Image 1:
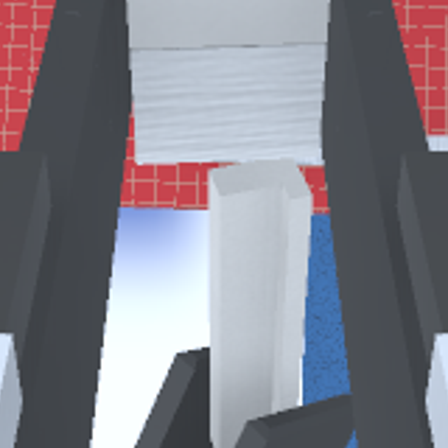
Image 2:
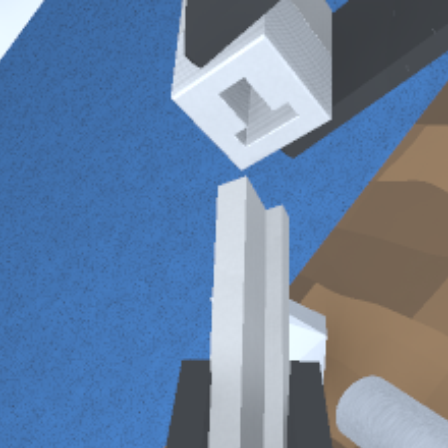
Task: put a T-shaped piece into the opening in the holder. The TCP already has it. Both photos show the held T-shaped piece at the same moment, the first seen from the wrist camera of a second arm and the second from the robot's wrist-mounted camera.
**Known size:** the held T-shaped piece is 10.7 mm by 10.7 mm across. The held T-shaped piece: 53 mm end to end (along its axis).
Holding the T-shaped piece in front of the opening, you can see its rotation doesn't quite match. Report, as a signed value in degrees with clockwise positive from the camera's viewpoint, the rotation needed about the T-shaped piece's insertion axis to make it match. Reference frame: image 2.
-12.9 degrees

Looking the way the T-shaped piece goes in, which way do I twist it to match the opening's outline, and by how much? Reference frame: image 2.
Counterclockwise, 12.9°

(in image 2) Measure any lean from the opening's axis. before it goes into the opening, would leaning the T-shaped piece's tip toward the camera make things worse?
no

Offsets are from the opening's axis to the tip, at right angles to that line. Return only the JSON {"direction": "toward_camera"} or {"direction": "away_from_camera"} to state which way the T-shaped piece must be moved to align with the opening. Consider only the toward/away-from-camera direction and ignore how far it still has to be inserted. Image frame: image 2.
{"direction": "toward_camera"}

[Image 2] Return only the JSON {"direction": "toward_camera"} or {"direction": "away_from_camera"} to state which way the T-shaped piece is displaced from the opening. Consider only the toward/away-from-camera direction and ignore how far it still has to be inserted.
{"direction": "away_from_camera"}

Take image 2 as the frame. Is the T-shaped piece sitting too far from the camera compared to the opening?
Yes

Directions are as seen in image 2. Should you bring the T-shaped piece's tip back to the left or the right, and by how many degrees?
The right, 1.7°

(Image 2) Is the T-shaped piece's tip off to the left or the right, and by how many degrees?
The left, 1.7°
